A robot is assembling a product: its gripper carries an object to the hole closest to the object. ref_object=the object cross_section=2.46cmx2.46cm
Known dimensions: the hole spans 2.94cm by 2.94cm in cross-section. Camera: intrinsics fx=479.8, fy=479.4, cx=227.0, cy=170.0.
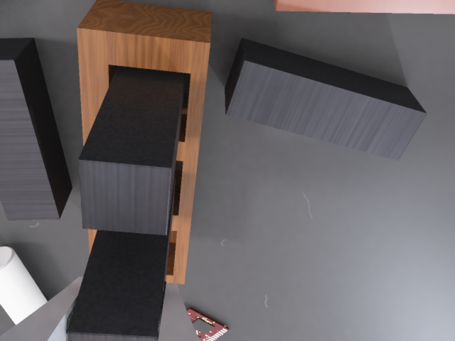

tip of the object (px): (145, 192)
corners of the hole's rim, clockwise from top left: (110, 154), (183, 161), (178, 215), (111, 210)
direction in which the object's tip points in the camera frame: [-0.02, -0.58, 0.82]
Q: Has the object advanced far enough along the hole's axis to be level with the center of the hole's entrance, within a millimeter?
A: yes
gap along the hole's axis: 0.0002 m
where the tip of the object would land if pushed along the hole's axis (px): (145, 191)
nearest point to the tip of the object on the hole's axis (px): (145, 186)
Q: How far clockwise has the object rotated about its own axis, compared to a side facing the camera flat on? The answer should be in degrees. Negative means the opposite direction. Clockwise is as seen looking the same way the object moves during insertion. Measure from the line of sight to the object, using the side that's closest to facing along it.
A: -6.9
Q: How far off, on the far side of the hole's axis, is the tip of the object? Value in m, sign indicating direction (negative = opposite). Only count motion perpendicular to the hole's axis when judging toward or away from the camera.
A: +0.0029
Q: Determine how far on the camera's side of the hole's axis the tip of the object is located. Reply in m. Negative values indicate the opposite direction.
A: -0.0029
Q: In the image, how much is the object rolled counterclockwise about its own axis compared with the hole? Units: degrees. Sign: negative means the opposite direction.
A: 0.0
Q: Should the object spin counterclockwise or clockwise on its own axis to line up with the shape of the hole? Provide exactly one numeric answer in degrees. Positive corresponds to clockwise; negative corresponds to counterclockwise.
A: 0.0
